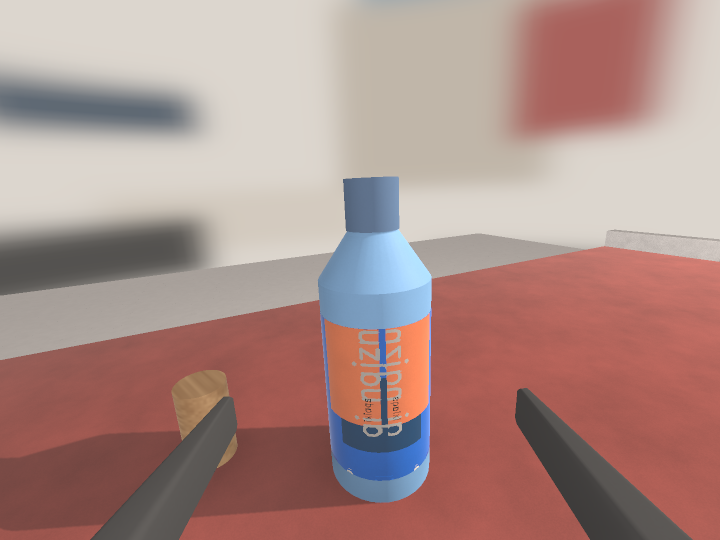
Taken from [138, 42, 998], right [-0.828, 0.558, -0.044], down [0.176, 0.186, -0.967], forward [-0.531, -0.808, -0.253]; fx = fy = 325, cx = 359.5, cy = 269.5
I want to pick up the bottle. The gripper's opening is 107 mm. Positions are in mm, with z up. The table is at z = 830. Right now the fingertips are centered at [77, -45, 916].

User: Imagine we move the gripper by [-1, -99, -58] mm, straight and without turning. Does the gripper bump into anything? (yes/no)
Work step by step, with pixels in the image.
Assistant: Path of the gripper's tip: [374, 407] to [290, 402]
Height above the table: 86 mm to 28 mm
After 60 mm, a finger hits the bottle at [420, 411].
Answer: yes

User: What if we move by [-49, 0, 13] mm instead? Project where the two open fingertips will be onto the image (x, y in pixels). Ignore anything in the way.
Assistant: [342, 343] and [581, 336]

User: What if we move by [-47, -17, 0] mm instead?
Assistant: [323, 354] and [537, 348]

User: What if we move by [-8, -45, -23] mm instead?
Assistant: [236, 395] and [439, 390]

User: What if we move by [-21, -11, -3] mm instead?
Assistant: [278, 385] and [519, 378]
